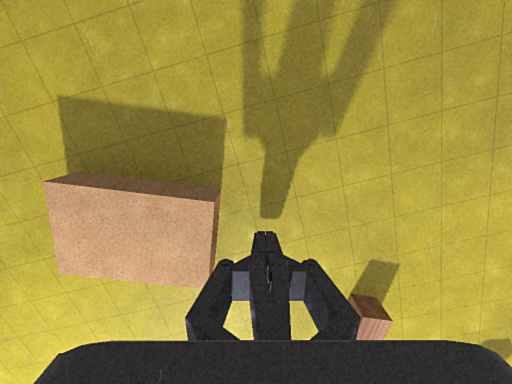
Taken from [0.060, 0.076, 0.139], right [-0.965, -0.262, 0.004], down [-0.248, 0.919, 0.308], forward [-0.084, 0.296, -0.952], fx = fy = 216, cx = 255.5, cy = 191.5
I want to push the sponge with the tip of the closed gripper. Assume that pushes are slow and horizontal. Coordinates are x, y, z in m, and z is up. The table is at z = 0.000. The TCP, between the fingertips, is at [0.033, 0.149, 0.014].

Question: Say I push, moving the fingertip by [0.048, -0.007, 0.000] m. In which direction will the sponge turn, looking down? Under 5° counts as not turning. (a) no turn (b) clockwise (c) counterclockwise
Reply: c

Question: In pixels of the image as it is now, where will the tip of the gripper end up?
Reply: [194, 217]

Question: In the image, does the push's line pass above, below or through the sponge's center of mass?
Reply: Above it
